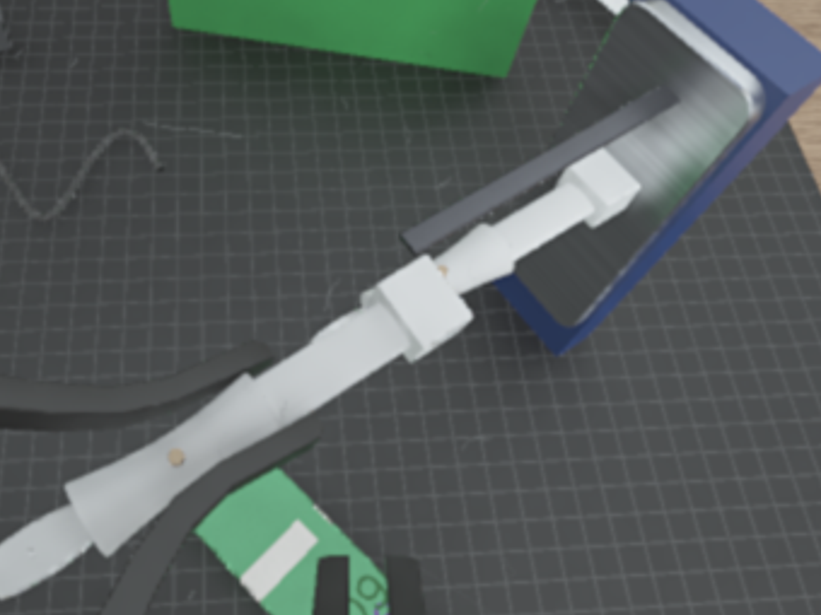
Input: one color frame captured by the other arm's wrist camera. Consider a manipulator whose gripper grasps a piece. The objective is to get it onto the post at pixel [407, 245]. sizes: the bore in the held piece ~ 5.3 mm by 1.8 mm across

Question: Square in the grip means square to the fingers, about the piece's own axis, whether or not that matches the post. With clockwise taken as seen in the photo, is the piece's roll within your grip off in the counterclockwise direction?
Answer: No
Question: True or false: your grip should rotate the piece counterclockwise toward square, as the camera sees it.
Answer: True
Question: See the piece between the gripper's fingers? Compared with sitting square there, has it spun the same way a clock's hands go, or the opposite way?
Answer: It has spun the same way as a clock's hands, by 8°.
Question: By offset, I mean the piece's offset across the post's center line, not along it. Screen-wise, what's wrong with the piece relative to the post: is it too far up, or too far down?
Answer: It's too far down on the screen.
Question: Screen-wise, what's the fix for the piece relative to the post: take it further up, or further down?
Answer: Take it further up on the screen.
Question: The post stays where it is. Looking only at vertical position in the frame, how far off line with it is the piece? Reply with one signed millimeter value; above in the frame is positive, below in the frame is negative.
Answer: -10 mm
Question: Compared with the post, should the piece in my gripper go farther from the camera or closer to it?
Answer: It should go farther from the camera.
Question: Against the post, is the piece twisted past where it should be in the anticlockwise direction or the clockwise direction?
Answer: clockwise
